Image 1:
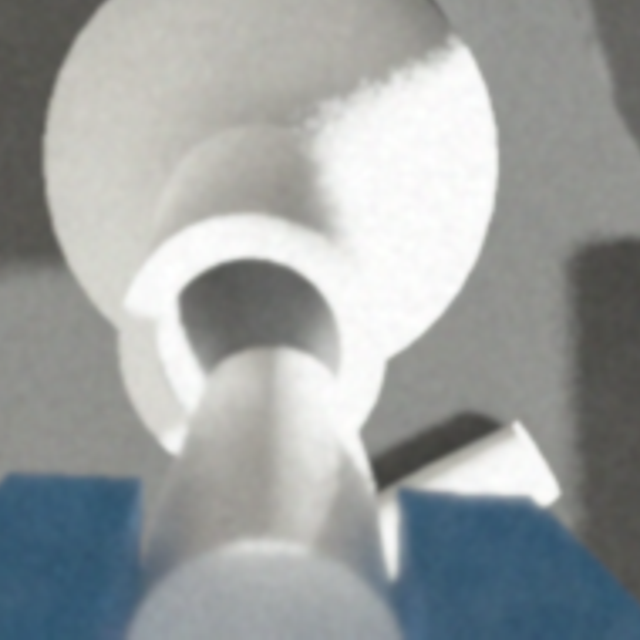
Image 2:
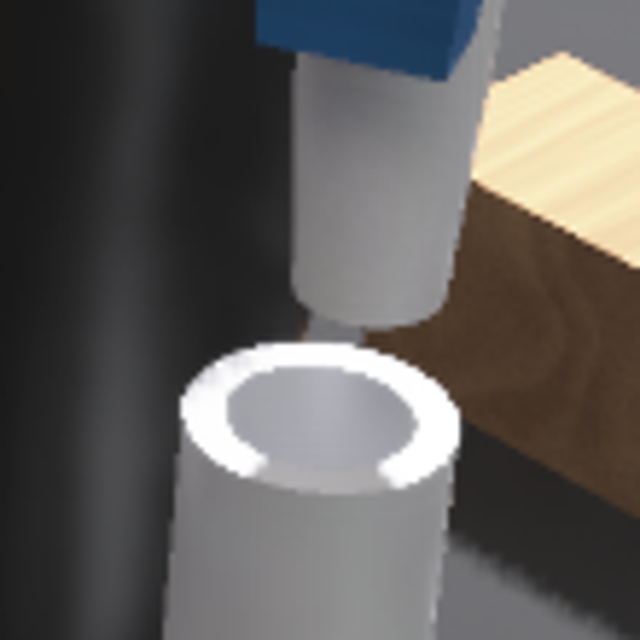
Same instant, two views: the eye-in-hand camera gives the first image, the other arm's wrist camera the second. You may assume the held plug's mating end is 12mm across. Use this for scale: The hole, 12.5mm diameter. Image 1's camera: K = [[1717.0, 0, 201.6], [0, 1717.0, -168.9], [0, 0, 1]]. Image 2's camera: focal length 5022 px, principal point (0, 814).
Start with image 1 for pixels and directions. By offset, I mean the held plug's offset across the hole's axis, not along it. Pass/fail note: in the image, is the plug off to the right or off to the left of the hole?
Off to the right
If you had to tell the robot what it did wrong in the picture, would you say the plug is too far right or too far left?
I'd say it's too far right.
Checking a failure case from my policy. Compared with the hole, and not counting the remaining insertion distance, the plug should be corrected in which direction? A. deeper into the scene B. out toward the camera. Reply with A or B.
B
